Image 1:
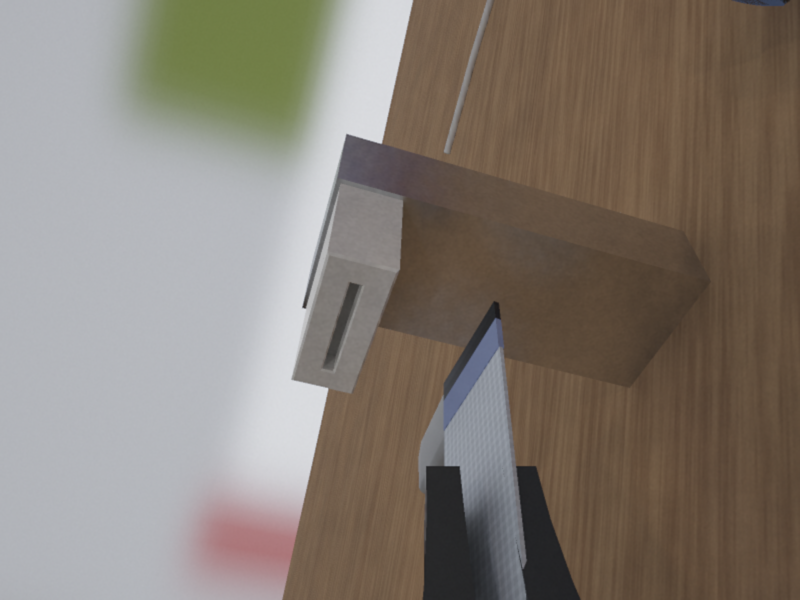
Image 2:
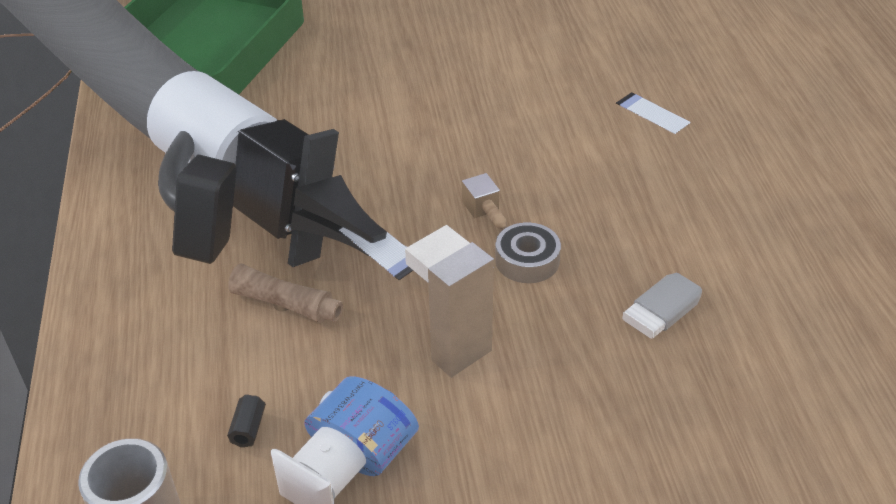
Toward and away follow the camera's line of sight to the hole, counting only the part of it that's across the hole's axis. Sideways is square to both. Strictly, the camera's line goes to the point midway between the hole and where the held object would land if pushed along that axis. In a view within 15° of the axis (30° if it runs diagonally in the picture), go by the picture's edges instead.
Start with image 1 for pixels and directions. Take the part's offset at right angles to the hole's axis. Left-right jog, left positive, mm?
20.4 mm

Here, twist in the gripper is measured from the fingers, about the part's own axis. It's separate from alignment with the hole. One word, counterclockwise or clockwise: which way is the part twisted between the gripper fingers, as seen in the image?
clockwise

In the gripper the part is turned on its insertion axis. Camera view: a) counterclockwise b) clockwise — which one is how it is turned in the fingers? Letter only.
b

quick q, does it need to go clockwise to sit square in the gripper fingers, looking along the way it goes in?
no

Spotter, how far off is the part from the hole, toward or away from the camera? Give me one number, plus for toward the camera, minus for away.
+1.8 mm

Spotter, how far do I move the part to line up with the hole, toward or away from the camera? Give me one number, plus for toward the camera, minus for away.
-1.8 mm

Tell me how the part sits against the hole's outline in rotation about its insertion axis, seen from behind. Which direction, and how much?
Clockwise, 4 degrees

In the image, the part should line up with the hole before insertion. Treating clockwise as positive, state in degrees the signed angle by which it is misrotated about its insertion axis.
+4°

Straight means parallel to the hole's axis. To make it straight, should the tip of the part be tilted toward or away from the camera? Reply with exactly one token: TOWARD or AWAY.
TOWARD

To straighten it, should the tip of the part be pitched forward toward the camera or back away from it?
The tip should be pitched forward toward the camera.

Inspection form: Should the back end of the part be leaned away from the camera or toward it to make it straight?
The back end should be leaned 2° away from the camera.
